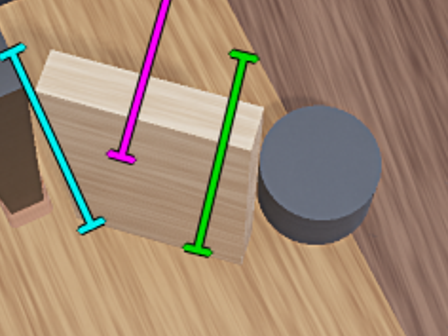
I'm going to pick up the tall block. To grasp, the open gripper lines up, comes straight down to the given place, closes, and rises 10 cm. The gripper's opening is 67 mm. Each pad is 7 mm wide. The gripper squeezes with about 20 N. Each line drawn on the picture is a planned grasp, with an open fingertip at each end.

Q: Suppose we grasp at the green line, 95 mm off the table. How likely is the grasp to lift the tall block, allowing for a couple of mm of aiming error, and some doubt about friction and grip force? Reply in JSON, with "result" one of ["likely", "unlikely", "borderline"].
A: {"result": "likely"}
